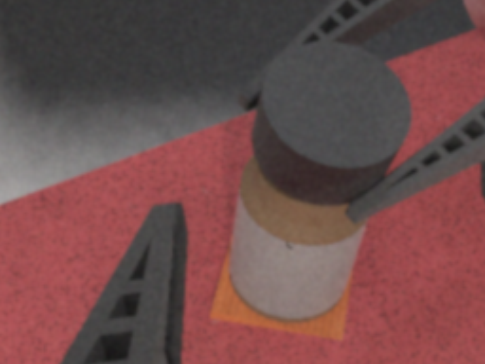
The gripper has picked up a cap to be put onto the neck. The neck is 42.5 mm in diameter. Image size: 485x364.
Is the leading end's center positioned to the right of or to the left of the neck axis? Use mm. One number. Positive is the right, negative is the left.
1.4
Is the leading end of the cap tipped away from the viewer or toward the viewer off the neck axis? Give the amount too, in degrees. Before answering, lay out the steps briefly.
If it were straight, the cap would be seen about 45° from end-on
It's seen about 35° from end-on
Its rear end leans 45 - 35 = 10° toward the viewer, so its leading end points away from the viewer
=> away, 10°
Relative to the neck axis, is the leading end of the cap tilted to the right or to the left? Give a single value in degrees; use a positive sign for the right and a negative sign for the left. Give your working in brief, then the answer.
Leading end at (321, 143)
20 mm back along its center line: (335, 109)
If it were straight, that would be at (331, 100)
The difference has a component of 5.4 px to the right
At about 3.16 px/mm, that's 5.4 / 3.16 = 1.7 mm
Its rear end leans asin(1.7 / 20) = 5° that way, so its leading end points to the left
=> -5
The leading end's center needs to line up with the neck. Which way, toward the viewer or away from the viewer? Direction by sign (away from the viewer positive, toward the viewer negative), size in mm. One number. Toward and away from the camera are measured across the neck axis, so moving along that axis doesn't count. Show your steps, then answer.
Leading end at (321, 143), neck at (313, 161)
Gap along the axis ≈ 16.6 mm
Pushed straight on, it lands at (313, 176)
Its miss has a component of 14.8 px toward the viewer
Scale that way ≈ 2.06 px/mm
Offset = 14.8 / 2.06 = 7.2 mm
=> 7.2
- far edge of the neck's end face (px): (322, 122)
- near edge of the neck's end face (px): (303, 203)
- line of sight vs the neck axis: 44°
